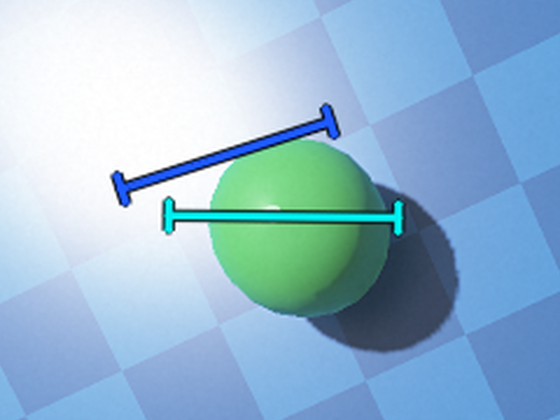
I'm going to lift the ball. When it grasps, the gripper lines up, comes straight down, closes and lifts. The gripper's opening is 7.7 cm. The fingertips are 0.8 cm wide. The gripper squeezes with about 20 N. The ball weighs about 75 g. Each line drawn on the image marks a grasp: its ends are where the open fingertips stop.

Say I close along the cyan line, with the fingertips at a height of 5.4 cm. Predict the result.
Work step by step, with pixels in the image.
Open fingertips: (168, 215) and (398, 217)
Way in: clear.
The fingers overlap it by 0.8 cm from their tips.
They meet a corner or a slope.
That's too steep for friction to hold.
Answer: It slips out of the fingers as they lift.
